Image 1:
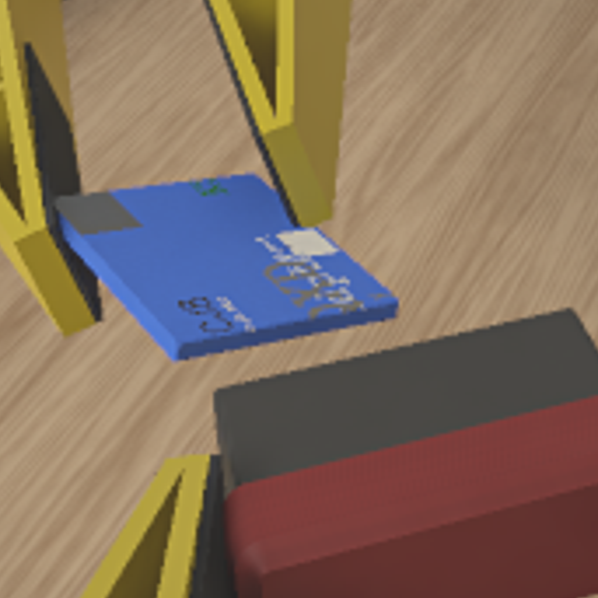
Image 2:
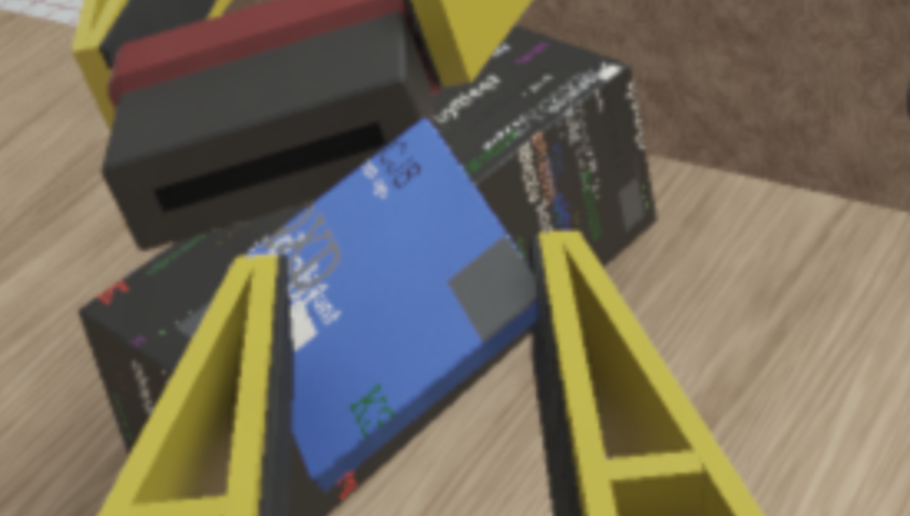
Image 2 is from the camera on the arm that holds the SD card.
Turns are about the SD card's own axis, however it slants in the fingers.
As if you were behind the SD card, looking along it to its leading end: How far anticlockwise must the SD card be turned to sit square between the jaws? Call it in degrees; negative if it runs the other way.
-30
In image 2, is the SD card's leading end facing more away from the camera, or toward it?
away
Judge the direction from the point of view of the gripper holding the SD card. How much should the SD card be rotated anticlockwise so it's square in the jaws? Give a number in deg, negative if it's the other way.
-30
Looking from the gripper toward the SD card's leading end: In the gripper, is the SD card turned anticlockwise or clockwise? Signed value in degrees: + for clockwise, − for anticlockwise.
-30
